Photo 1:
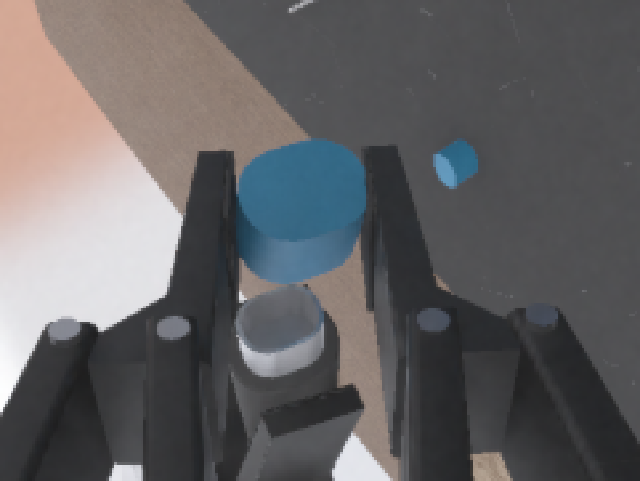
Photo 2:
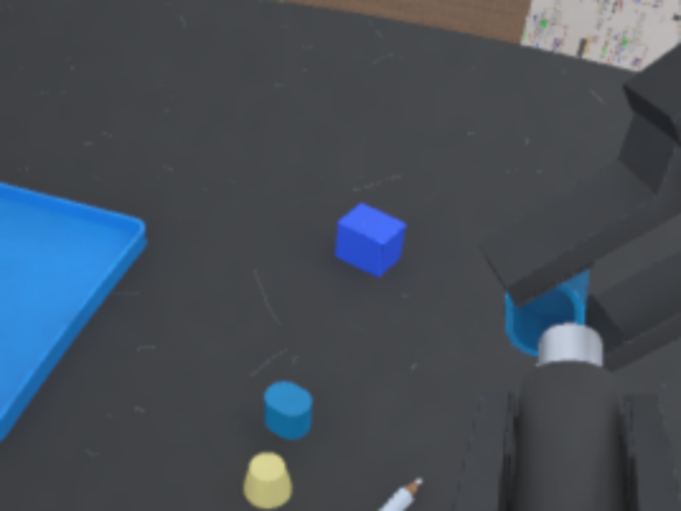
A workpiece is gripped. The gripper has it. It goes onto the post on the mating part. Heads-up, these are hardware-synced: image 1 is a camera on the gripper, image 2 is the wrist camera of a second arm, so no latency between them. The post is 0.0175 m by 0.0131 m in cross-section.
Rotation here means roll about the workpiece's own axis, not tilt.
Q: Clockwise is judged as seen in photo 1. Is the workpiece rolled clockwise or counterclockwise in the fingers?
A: counterclockwise
